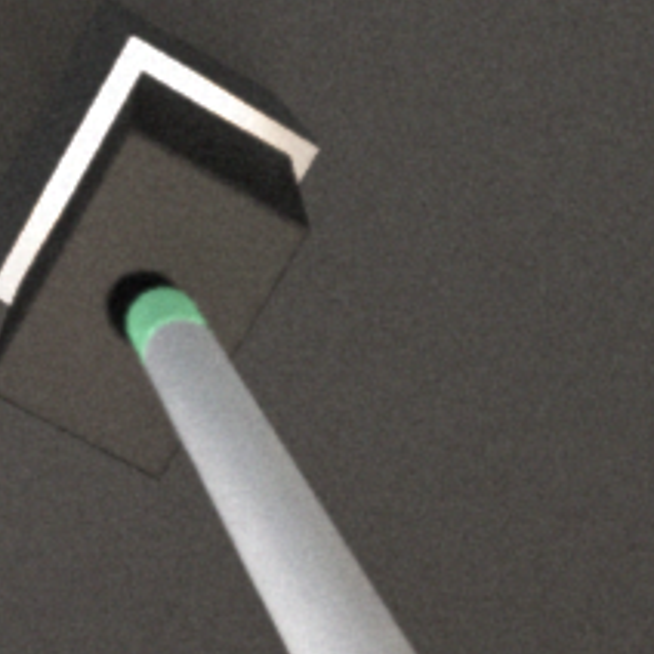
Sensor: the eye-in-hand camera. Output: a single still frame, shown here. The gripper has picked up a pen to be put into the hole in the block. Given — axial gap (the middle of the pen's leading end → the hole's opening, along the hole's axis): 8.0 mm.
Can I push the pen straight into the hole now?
Not yet. Swing the pen's tail end 11° left and 3° up in the image, pivoting on its leading end. Move the pen 1.9 mm left and 0.9 mm down in the image. Then guide it straight in.
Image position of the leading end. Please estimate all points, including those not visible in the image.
(160, 319)
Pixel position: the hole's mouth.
(144, 308)
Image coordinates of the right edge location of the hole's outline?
(181, 307)
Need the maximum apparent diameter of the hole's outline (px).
74 px
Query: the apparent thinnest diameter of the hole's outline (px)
70 px
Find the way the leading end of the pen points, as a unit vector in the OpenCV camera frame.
[-0.31, -0.37, 0.88]
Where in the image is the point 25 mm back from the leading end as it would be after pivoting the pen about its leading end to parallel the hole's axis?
(155, 391)
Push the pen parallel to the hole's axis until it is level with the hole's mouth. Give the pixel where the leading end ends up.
(162, 299)
